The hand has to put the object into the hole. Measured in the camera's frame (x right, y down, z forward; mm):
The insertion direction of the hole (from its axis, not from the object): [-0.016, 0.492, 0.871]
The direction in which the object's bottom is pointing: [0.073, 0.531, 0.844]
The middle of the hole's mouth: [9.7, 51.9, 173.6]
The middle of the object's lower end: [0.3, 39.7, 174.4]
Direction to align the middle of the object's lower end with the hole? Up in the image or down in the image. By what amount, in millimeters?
11 mm down
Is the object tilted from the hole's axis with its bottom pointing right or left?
right
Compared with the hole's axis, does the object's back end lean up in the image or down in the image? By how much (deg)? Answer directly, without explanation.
2.7° up
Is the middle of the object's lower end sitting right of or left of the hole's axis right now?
left
